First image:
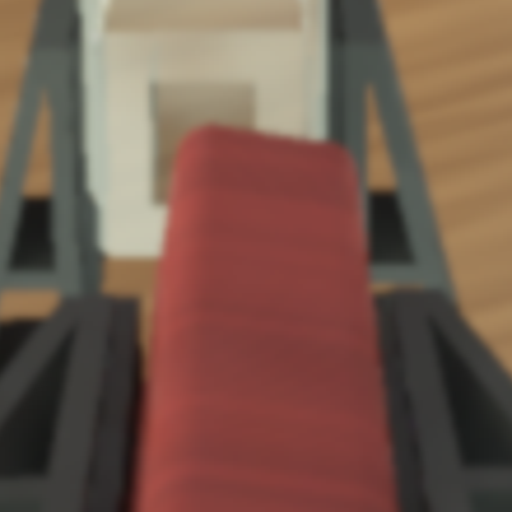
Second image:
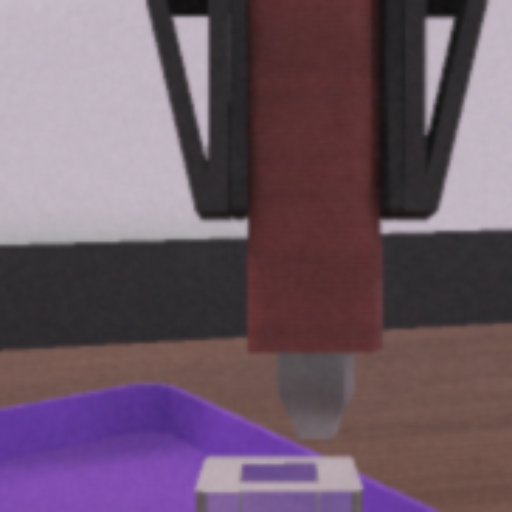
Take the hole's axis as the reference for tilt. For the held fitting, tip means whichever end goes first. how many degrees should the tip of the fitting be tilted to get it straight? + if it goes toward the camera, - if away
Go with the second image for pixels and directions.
-2.3°
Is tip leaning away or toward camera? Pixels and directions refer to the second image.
toward
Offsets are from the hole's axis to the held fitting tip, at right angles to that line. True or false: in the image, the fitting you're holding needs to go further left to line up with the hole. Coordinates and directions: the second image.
True
